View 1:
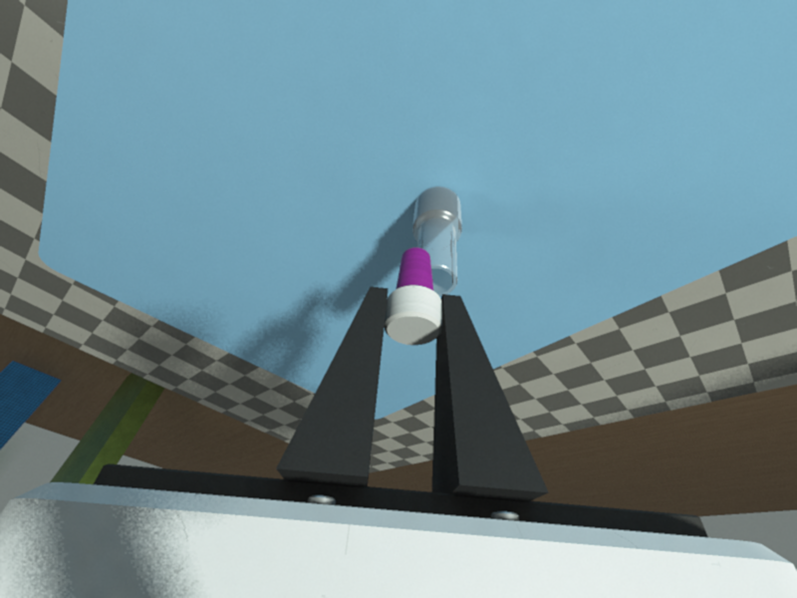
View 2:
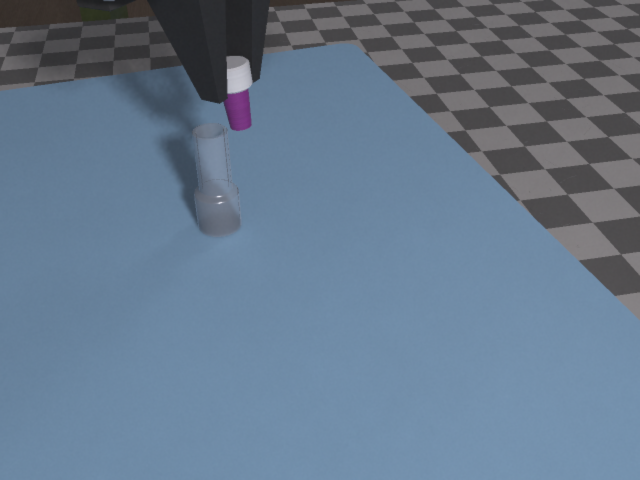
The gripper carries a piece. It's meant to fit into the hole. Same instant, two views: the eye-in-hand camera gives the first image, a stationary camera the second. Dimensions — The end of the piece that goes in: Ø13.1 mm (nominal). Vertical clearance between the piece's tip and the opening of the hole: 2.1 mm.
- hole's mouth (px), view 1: (435, 281)
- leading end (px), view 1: (416, 258)
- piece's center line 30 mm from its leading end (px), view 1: (413, 324)
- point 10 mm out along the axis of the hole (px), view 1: (435, 299)
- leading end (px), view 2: (241, 125)
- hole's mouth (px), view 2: (209, 130)
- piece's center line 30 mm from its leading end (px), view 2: (230, 68)
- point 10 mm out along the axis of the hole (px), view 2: (207, 112)
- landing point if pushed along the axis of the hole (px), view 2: (241, 129)
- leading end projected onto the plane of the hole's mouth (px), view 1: (416, 254)
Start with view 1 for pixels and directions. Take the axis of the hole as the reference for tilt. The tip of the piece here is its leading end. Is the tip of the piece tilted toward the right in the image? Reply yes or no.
no
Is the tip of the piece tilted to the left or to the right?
The tip is tilted to the left.
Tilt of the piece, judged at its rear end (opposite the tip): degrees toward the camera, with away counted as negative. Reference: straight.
-5°
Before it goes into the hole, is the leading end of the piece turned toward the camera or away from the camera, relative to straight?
toward
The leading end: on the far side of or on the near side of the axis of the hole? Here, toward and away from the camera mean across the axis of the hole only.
near side
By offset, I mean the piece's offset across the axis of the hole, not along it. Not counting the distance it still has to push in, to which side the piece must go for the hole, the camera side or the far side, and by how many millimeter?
To the far side, 13 mm.
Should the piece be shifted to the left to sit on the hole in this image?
No
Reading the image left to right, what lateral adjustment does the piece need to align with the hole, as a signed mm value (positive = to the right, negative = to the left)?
+8 mm
